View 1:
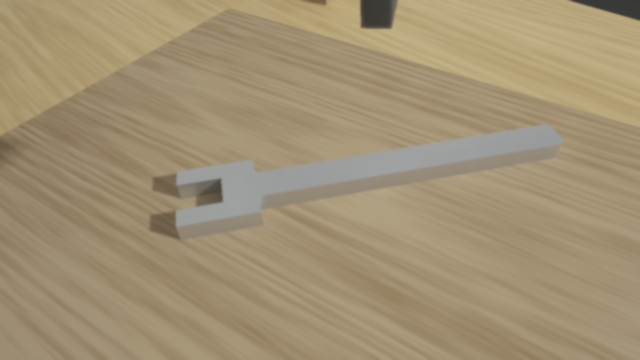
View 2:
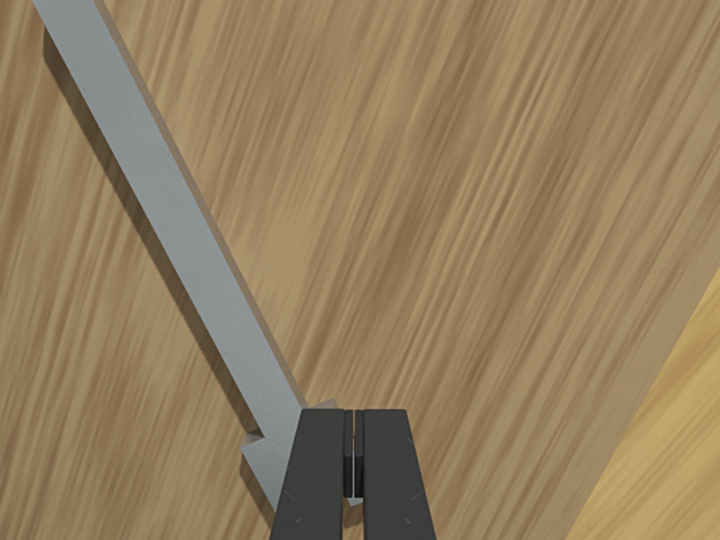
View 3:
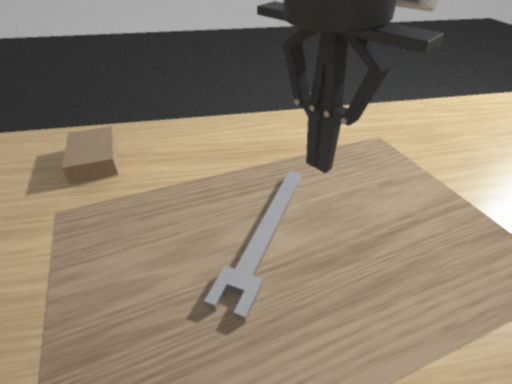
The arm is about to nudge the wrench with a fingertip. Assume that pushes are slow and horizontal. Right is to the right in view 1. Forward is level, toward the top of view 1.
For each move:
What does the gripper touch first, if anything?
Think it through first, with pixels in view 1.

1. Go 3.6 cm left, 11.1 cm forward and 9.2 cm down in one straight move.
Path of the gripper's tip: (380, 13) to (297, 76)
Height above the table: 13.0 cm to 3.8 cm
Nothing is in the way.
Answer: Nothing
